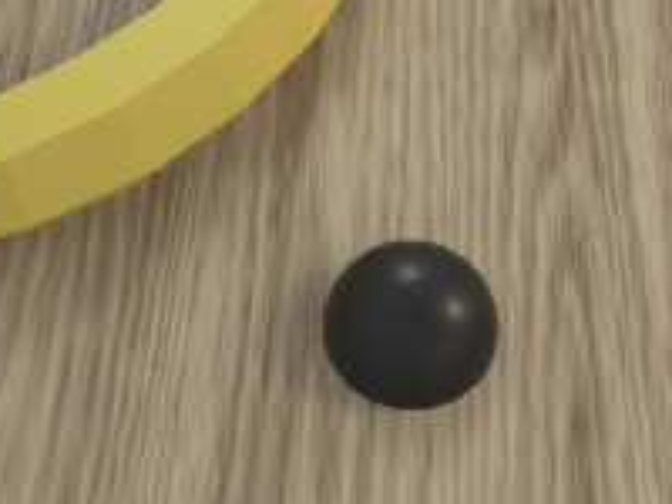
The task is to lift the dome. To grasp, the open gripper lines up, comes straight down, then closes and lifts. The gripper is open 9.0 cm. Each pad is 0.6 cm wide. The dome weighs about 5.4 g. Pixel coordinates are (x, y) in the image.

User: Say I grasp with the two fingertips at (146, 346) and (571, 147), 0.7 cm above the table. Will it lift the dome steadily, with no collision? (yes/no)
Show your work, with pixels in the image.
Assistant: Way in: clear.
The fingers overlap it by 0.3 cm from their tips.
They meet a corner or a slope.
That's too steep for friction to hold.
Answer: no
